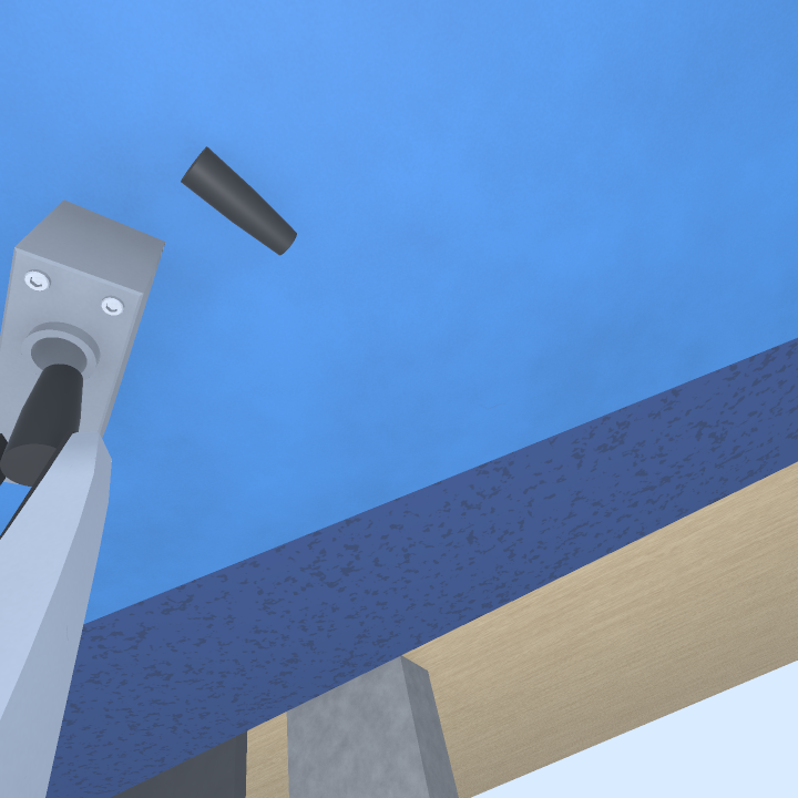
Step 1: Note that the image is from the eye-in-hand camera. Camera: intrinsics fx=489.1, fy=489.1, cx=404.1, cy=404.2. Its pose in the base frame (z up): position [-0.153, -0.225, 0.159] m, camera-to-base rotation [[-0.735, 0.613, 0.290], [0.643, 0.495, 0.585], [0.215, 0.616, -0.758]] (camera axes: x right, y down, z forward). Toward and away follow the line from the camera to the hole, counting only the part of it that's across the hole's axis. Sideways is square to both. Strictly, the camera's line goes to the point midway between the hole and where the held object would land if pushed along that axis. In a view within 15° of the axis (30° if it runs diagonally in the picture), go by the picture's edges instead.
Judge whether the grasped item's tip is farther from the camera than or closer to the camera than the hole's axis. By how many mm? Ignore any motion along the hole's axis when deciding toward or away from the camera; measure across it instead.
Farther, 3 mm
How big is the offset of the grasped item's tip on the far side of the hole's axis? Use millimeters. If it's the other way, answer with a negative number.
3
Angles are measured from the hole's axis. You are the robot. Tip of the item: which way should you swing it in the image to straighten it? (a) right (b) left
a
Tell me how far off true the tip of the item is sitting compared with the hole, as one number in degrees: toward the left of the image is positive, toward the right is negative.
6.1°
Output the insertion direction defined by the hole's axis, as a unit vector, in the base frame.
[0.00, 0.00, -1.00]
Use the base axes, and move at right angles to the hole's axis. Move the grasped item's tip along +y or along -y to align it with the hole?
-y
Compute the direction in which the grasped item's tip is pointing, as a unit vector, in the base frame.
[0.10, -0.09, -0.99]
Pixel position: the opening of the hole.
(59, 357)
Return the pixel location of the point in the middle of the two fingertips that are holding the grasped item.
(43, 444)
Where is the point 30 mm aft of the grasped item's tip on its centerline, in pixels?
(39, 459)
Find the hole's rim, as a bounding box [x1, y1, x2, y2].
[30, 337, 87, 377]
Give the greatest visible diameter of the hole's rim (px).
58 px
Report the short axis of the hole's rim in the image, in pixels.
38 px
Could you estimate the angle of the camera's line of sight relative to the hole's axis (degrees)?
37.9°
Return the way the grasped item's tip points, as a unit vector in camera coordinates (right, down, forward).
[-0.35, -0.60, 0.72]
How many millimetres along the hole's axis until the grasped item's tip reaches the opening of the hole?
3 mm
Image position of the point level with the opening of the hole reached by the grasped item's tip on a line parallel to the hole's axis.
(65, 372)
